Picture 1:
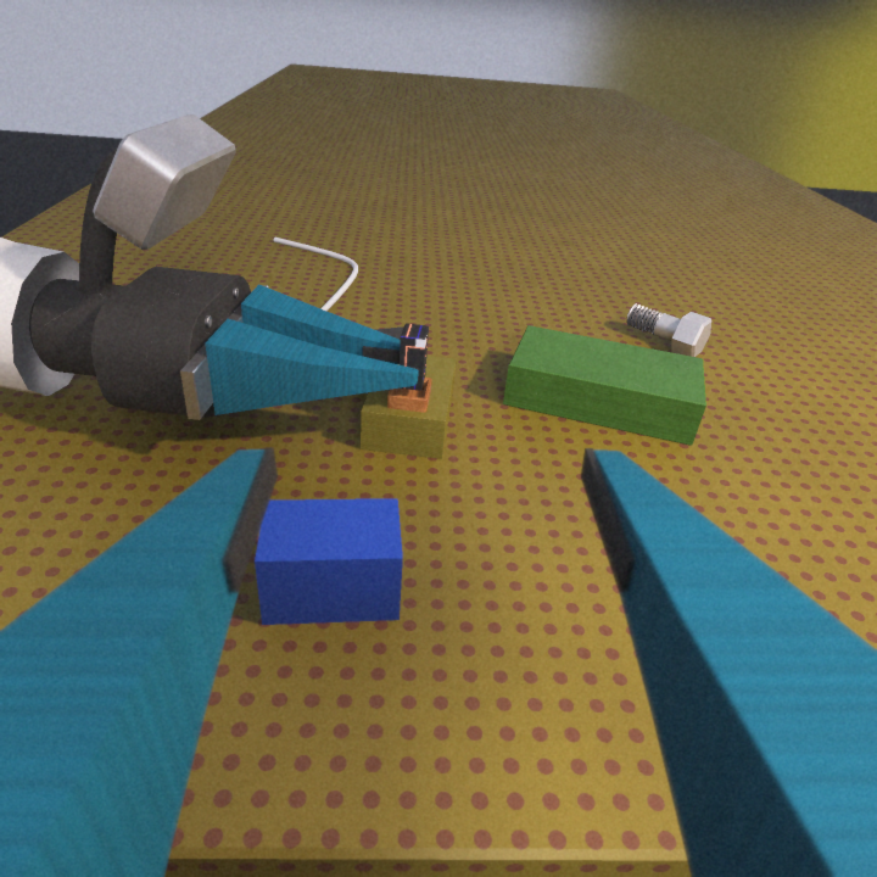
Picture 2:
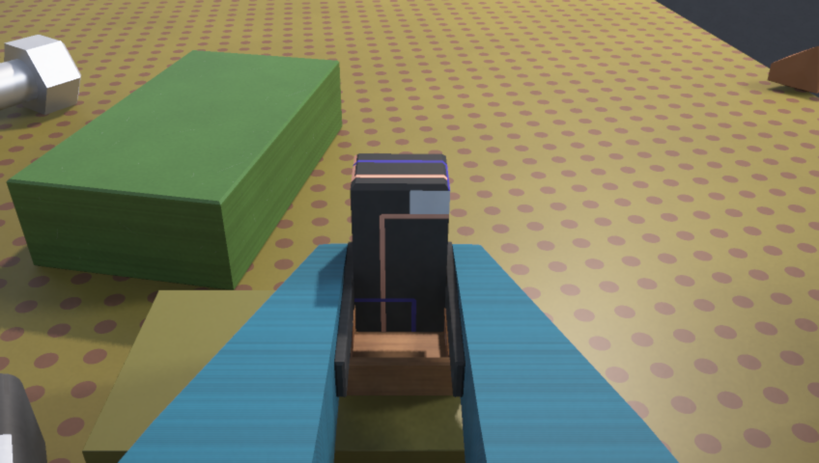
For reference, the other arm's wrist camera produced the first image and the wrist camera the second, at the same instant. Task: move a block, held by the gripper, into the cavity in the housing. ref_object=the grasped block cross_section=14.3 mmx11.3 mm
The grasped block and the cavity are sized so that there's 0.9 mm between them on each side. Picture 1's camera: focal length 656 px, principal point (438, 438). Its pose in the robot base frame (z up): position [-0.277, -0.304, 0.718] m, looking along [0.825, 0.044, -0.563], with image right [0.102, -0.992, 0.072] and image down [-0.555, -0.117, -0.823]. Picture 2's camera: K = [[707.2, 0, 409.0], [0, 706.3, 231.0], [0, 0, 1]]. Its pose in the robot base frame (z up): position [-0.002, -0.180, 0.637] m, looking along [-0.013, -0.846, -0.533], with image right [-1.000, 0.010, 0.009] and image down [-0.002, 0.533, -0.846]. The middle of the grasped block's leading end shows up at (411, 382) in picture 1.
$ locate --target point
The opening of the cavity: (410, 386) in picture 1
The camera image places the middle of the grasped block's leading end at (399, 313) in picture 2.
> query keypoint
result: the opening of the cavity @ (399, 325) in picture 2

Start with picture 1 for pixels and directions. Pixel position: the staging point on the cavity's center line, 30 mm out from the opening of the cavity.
(413, 329)
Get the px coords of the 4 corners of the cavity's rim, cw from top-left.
(399, 376), (425, 379), (421, 396), (394, 393)
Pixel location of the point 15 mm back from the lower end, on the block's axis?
(413, 355)
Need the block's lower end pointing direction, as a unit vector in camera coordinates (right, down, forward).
[-0.07, 0.82, 0.56]
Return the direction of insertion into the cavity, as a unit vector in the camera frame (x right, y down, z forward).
[-0.07, 0.82, 0.56]
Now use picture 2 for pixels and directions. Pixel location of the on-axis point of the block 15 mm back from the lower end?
(400, 239)
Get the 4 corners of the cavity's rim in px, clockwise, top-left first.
(354, 301), (444, 301), (448, 351), (350, 351)
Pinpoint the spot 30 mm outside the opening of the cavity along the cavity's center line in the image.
(399, 168)
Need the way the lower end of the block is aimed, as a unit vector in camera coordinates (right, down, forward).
[-0.01, 0.85, 0.53]
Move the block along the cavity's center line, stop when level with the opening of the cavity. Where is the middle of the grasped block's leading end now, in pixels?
(399, 322)
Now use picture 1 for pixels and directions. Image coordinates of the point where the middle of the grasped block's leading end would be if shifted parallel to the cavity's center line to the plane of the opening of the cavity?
(411, 386)
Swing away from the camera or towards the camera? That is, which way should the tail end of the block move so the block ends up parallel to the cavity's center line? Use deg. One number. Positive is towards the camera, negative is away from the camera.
0
